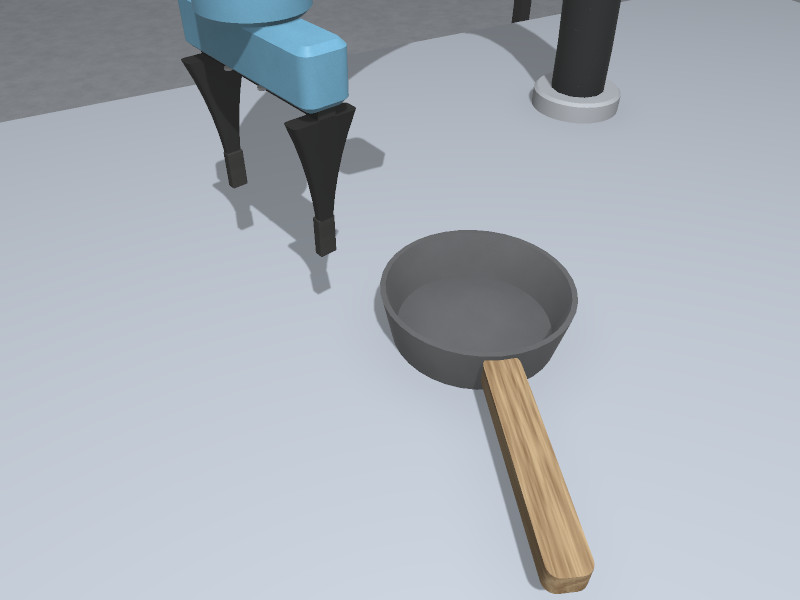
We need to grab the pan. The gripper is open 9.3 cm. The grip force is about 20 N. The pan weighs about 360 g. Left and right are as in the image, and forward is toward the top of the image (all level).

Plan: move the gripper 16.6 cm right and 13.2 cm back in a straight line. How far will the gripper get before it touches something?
All the way
